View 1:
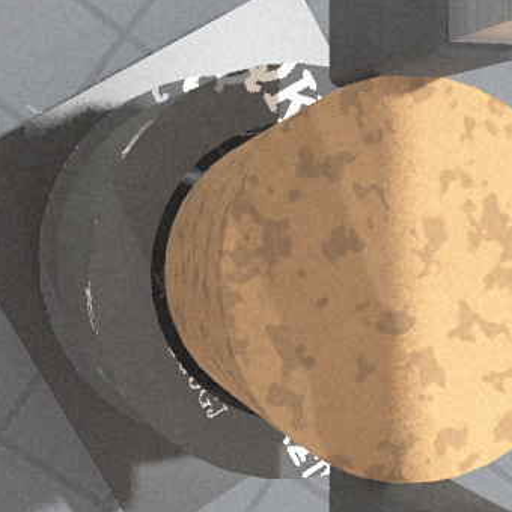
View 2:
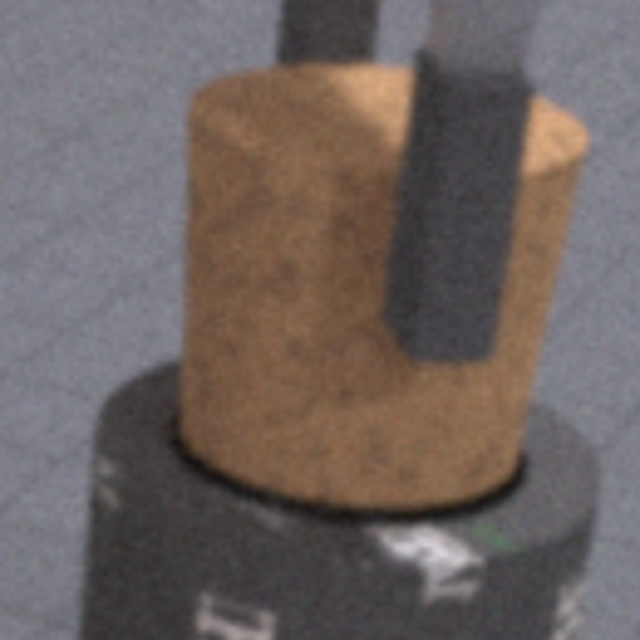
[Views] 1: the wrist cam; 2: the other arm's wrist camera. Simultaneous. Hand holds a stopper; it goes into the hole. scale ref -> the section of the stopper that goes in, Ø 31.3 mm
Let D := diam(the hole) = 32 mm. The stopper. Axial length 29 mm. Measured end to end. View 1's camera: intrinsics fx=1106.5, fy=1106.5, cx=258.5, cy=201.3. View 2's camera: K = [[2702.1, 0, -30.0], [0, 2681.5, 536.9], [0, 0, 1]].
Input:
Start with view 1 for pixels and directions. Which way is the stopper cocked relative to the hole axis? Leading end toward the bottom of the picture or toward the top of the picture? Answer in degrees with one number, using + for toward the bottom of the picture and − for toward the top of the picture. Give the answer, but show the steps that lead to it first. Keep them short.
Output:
Leading end at (299, 270)
20 mm back along its center line: (373, 274)
If it were straight, that would be at (371, 284)
The difference has a component of 9.5 px toward the top of the picture
At about 11.21 px/mm, that's 9.5 / 11.21 = 0.8 mm
Its rear end leans asin(0.8 / 20) = 2° that way, so its leading end points toward the bottom of the picture
Answer: +2
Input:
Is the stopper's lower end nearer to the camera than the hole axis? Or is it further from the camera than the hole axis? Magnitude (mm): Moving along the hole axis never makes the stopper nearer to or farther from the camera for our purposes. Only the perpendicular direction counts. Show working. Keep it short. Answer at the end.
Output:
View 1: leading end at (299, 270), hole at (297, 270)
View 2: leading end at (347, 436), hole at (346, 445)
Let g be the gap along the axis, d the offset away from view 1's camera, and s the offset downward in view 1
s ≈ -0.1 mm
In view 1 it looks 0.2 mm out along the axis: 0.32 g + 0.95 d = 0.2
In view 2 it looks 0.7 mm out along the axis: 0.91 g + 0.04 d - 0.42 s = 0.7
Solving: g = 0.7 mm, d = 0.0 mm
Answer: 0.0 mm
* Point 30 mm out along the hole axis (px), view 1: (415, 292)
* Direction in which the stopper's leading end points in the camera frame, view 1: [-0.29, 0.04, 0.96]
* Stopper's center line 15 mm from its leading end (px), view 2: (367, 277)
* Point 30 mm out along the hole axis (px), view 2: (387, 122)
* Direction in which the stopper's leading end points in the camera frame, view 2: [-0.05, 0.90, 0.43]
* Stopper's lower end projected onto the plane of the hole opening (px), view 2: (346, 444)
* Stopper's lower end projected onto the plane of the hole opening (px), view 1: (297, 270)
